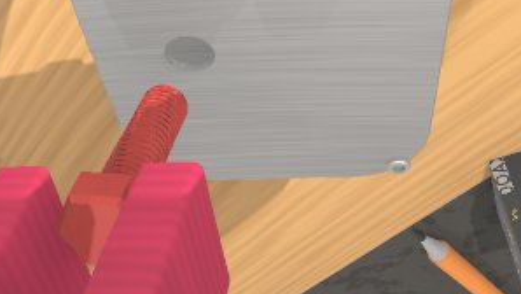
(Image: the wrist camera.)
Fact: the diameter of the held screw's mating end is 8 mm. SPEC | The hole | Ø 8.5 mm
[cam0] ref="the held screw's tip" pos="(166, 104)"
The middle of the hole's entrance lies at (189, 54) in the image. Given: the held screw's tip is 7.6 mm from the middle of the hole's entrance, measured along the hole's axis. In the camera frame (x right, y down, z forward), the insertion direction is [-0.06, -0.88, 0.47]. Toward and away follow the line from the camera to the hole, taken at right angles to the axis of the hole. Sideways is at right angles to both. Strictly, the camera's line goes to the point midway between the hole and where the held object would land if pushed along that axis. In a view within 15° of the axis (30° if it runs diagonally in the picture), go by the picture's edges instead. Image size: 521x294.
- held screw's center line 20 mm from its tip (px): (127, 181)
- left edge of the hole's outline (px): (164, 50)
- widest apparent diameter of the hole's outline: 51 px
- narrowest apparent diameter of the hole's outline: 35 px
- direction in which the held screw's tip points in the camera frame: [0.00, -0.68, 0.74]
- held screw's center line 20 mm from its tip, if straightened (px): (149, 211)
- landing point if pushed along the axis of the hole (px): (172, 69)

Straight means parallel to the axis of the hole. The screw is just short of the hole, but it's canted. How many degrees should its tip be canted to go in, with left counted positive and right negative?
+10.5°

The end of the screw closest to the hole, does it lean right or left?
It leans right.

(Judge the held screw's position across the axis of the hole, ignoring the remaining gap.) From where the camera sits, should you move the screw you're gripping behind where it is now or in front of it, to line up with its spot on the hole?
In front

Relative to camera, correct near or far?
Near

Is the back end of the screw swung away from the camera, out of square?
No

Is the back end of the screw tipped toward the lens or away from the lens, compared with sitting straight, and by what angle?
Toward the lens, 16.6°
